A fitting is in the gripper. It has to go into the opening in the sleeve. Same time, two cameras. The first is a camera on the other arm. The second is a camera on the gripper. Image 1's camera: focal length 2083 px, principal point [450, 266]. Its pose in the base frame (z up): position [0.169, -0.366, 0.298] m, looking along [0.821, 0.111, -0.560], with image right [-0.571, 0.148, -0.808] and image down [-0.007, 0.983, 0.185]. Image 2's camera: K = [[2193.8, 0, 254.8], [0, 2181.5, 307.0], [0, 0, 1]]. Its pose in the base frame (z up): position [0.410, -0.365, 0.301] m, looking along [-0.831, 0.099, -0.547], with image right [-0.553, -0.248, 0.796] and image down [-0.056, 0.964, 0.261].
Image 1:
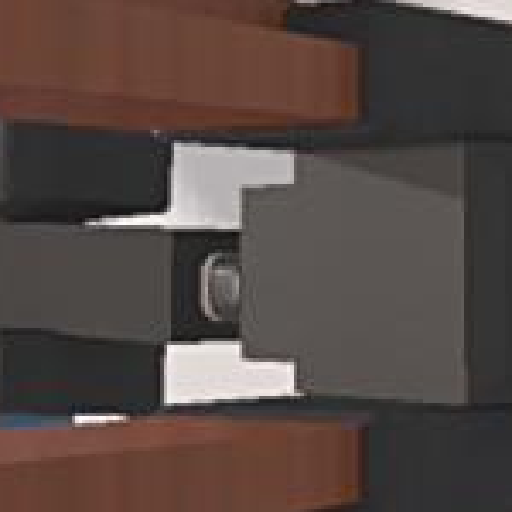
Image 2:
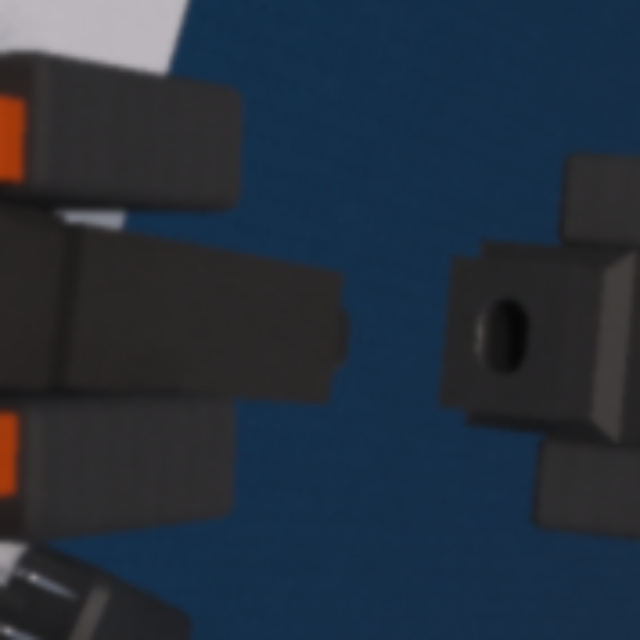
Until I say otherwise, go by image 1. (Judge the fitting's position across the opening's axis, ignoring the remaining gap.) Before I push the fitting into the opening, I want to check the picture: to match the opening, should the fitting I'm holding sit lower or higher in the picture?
higher
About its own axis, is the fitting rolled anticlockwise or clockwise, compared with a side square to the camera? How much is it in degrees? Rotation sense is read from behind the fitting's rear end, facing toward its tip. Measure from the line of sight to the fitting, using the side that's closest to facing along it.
clockwise, 4 deg
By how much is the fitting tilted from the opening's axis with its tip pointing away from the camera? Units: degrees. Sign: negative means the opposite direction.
0
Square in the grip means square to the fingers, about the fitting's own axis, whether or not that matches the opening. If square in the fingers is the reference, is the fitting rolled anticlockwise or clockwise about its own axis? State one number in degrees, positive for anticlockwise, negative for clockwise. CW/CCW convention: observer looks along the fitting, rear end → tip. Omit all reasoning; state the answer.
-4
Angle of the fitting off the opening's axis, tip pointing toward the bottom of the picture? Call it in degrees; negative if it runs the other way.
2
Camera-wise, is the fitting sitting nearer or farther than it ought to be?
farther
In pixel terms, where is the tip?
[254, 288]
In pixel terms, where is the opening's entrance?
[300, 273]
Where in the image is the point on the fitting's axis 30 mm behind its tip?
[49, 275]
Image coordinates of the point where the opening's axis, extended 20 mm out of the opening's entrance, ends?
[135, 274]
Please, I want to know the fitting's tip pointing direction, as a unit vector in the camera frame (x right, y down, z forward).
[0.62, 0.03, -0.79]
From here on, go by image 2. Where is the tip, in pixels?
[329, 338]
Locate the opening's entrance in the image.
[503, 336]
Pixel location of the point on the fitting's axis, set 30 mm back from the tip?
[49, 303]
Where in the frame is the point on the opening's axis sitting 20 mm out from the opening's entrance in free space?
[366, 327]
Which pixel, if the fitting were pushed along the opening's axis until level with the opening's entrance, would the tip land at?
[425, 344]
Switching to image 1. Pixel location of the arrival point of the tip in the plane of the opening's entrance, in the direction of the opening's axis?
[375, 289]
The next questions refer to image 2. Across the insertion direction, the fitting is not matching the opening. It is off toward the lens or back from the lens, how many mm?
Back from the lens, 5.7 mm.
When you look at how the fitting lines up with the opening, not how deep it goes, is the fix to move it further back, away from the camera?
No
